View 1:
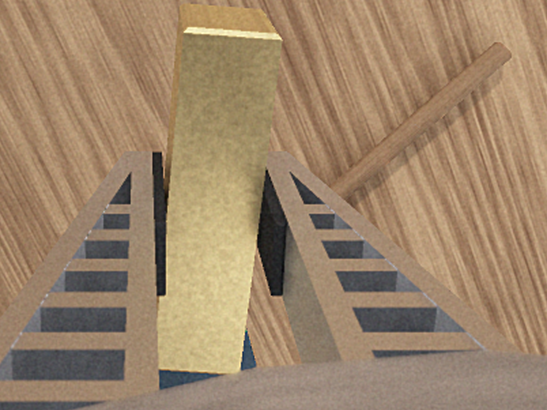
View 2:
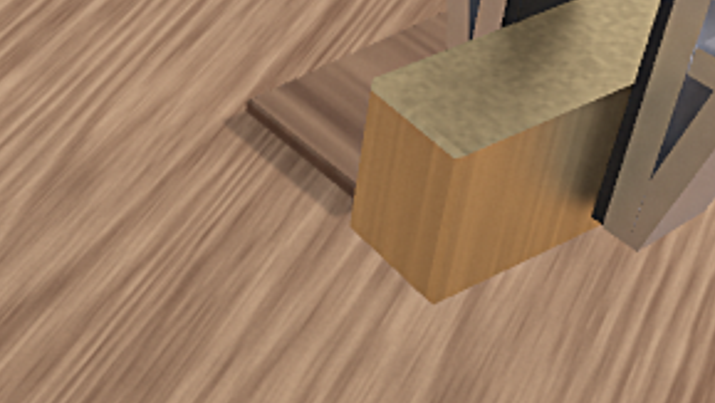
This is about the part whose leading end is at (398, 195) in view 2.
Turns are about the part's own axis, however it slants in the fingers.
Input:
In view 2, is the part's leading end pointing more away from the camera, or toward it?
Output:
Toward
